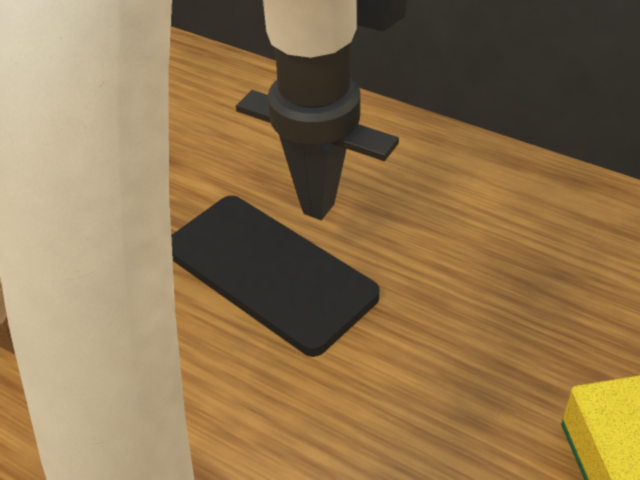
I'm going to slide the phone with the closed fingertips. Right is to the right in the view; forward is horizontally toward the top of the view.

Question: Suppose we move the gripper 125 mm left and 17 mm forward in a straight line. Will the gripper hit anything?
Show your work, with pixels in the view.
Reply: Path of the gripper's tip: [318, 210] to [144, 198]
Height above the table: 42 mm to 42 mm
Nothing is in the way.
Answer: No
